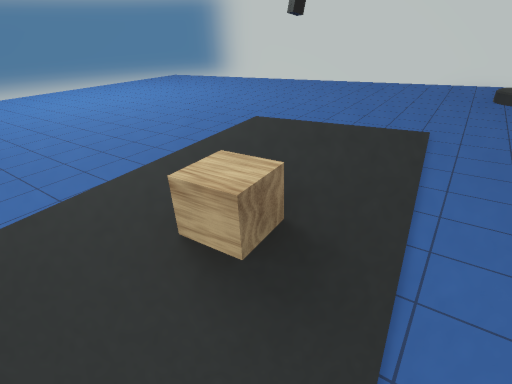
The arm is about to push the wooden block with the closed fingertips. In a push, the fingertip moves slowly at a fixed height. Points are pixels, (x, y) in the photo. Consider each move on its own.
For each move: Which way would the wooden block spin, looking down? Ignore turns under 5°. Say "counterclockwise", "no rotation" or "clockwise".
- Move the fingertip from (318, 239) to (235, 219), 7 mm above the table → no rotation
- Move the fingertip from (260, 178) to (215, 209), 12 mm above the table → counterclockwise
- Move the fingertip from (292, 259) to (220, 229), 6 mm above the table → clockwise
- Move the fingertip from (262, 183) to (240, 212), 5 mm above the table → no rotation
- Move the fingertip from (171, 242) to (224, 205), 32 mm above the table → counterclockwise
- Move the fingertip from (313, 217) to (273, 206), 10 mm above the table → counterclockwise
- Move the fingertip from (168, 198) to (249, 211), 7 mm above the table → clockwise
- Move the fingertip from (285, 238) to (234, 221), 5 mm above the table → no rotation
